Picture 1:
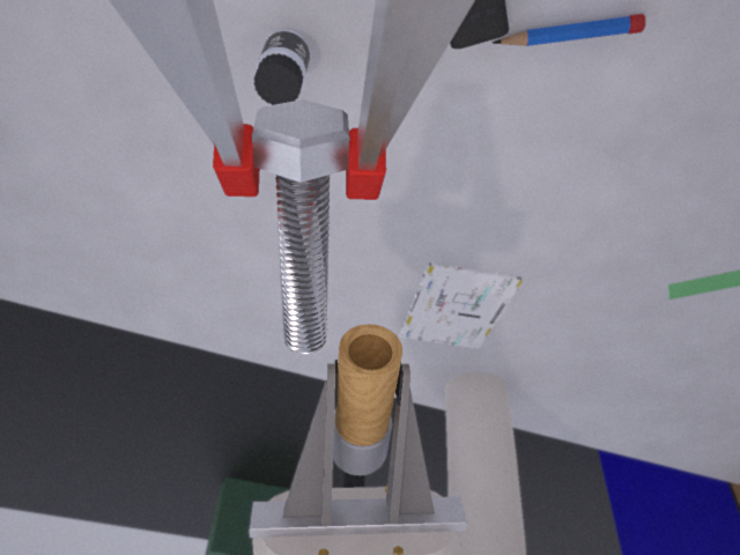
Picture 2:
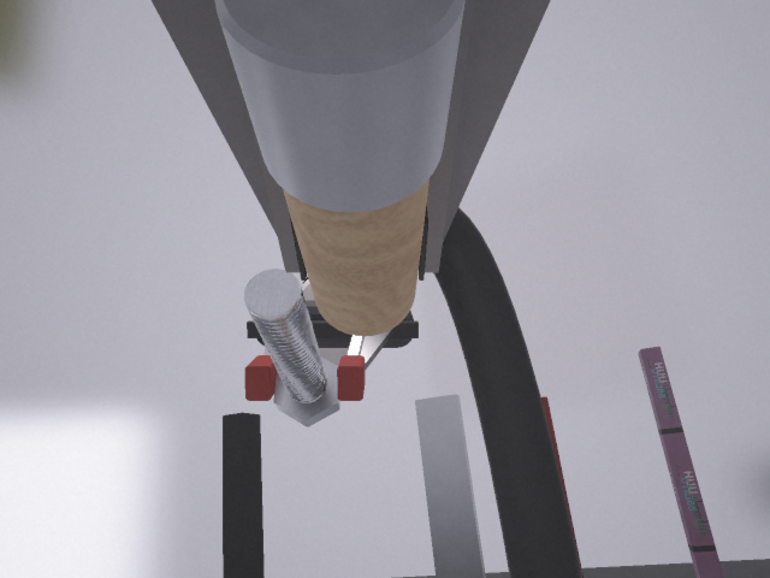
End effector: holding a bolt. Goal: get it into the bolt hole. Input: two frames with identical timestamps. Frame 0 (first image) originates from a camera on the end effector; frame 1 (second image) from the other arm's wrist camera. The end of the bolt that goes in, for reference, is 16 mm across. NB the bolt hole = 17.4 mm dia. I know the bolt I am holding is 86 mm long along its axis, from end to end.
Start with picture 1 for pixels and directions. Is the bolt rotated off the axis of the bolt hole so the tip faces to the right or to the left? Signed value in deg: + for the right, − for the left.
0
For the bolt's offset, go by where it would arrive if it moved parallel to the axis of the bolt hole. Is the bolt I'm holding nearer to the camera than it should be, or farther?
It's nearer than it should be.
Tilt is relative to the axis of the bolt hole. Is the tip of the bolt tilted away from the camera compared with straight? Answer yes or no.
no
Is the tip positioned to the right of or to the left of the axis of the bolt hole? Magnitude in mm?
left, 25 mm
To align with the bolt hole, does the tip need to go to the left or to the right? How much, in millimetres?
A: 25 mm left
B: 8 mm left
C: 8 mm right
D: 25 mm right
D
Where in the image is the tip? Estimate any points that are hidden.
(305, 339)
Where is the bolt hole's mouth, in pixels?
(370, 348)
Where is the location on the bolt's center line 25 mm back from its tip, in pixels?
(304, 288)
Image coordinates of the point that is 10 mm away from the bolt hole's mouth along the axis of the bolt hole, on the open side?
(372, 332)
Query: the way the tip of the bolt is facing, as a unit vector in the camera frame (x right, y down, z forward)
[-0.06, 0.77, 0.63]
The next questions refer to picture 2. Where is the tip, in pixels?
(272, 292)
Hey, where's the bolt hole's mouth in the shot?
(364, 288)
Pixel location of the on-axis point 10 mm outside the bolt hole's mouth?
(366, 304)
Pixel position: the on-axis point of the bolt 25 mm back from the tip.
(287, 331)
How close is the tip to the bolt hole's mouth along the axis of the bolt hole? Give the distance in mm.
11 mm
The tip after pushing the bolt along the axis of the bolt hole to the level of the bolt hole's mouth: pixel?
(264, 273)
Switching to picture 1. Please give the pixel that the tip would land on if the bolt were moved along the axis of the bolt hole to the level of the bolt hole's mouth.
(305, 357)
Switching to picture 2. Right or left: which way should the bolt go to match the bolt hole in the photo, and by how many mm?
Right, 23 mm
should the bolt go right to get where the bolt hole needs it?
yes
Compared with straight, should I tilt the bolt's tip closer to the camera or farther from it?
Closer to the camera.
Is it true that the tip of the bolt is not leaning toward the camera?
Yes
